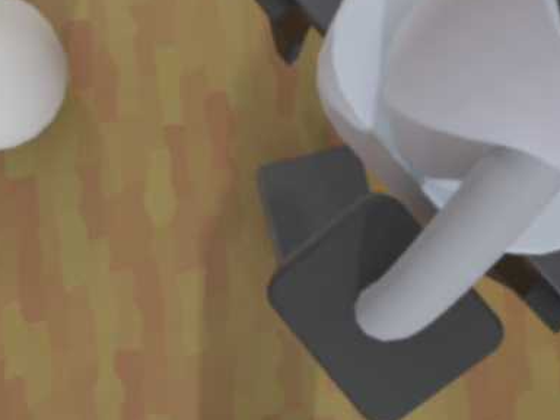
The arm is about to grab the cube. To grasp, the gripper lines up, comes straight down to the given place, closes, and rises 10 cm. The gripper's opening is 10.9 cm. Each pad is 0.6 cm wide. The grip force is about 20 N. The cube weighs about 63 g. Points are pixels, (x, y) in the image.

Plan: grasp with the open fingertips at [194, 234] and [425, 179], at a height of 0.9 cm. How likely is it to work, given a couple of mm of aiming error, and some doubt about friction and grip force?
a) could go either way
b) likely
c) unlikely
b
